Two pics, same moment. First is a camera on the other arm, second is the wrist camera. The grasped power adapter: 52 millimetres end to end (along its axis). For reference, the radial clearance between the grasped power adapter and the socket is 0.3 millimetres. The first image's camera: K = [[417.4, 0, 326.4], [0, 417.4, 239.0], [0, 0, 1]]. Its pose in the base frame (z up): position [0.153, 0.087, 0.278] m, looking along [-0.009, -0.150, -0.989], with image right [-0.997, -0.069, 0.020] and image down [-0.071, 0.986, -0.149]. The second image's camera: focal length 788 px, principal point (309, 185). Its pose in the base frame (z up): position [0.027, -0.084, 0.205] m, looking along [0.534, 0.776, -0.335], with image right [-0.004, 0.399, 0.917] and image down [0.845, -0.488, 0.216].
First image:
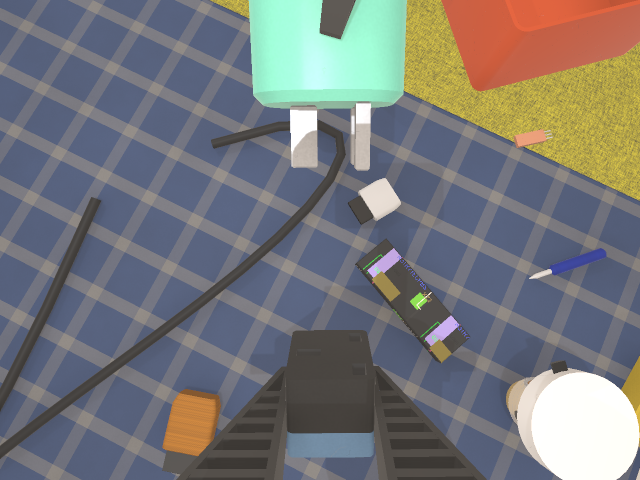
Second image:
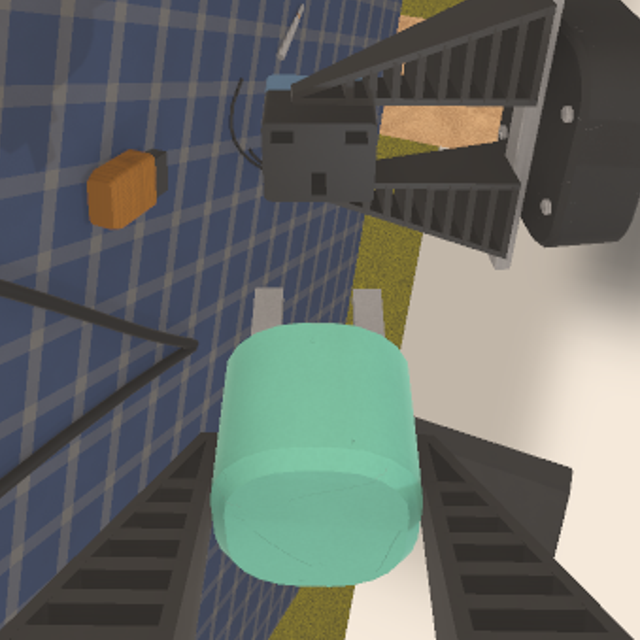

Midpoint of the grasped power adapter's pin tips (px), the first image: (328, 167)
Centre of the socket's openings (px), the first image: (329, 352)
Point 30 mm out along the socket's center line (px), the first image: (329, 271)
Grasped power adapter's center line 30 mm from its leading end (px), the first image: (328, 64)
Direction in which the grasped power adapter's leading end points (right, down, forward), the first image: [0.01, 0.97, 0.24]
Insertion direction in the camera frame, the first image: [0.01, 0.97, 0.24]
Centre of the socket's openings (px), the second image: (319, 164)
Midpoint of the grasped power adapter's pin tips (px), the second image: (317, 322)
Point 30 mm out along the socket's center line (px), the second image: (318, 228)
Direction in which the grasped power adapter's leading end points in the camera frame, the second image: [0.01, -0.60, 0.80]
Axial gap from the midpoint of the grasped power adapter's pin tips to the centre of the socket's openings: 6.44 cm
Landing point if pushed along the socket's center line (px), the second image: (319, 164)
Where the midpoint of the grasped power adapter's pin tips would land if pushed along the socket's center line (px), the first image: (329, 352)
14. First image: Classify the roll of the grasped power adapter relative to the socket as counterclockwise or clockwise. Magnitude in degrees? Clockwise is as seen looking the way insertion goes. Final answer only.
0.0°
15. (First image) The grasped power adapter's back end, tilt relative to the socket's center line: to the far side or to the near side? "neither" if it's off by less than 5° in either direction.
neither
